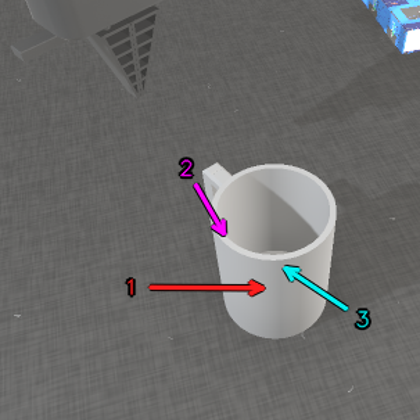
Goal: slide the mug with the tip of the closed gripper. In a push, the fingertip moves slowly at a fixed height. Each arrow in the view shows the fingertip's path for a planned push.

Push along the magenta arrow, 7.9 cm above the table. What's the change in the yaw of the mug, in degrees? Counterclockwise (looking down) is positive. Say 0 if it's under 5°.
28
